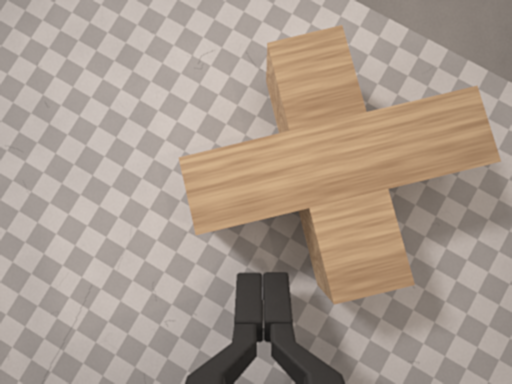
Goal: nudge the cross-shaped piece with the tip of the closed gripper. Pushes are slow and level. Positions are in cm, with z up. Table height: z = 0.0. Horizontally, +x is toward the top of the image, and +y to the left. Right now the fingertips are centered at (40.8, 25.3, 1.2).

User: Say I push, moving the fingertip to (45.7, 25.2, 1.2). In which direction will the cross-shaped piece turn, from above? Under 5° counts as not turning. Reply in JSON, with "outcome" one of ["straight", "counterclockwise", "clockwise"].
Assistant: {"outcome": "clockwise"}

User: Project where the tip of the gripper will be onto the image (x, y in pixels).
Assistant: (264, 160)

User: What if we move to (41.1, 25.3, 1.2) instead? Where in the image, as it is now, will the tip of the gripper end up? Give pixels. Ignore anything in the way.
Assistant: (262, 277)
